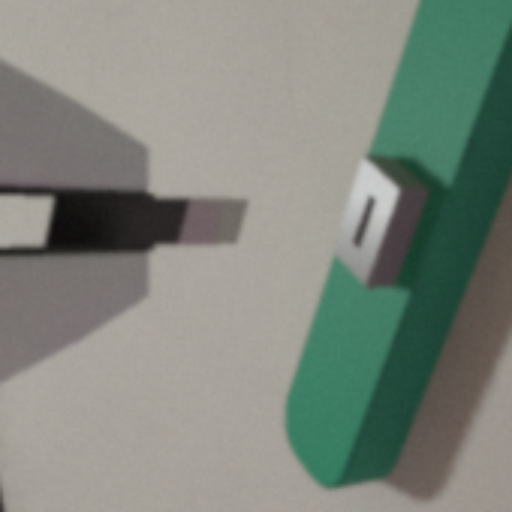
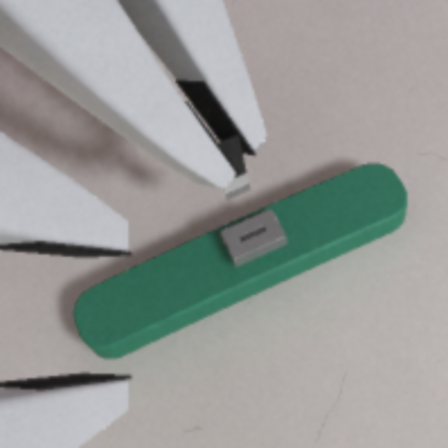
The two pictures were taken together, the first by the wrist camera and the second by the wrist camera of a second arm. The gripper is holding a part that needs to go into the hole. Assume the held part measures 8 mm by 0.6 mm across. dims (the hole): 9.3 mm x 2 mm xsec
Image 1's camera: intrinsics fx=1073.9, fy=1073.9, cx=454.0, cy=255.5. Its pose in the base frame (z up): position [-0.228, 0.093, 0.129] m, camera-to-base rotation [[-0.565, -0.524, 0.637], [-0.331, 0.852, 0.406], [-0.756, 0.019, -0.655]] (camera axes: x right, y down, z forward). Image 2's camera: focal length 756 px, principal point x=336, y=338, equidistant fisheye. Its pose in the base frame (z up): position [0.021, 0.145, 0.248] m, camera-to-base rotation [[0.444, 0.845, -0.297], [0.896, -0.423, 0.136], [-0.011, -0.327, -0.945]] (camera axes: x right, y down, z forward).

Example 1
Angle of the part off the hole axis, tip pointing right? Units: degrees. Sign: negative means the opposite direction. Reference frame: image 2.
0.0
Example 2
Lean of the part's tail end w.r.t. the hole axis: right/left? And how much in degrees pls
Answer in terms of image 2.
0.0°
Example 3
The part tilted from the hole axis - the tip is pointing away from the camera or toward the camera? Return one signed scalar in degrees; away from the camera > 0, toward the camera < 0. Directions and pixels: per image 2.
0.0
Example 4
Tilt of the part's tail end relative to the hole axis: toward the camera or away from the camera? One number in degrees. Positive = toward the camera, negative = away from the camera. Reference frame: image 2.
0.0
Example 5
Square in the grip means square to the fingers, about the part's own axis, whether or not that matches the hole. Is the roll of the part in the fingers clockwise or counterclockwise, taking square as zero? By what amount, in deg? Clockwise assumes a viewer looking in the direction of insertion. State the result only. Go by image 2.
30.1° clockwise
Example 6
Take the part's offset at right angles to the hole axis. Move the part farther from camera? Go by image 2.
No
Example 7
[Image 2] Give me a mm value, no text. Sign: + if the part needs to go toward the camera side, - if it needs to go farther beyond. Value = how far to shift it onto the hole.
1.5
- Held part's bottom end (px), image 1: x=242, y=221
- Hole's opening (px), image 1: x=364, y=221
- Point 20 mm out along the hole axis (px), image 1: x=263, y=221
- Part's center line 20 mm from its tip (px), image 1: x=119, y=221
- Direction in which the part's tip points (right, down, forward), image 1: [0.76, -0.02, 0.65]
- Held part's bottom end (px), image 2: x=238, y=194
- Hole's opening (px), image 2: x=252, y=233
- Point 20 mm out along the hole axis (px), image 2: x=245, y=205
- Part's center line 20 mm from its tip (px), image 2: x=230, y=160
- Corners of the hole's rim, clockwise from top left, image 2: x=239, y=236, x=263, y=225, x=266, y=230, x=241, y=241
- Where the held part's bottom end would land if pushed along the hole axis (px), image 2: x=248, y=230
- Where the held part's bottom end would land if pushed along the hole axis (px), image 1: x=371, y=221
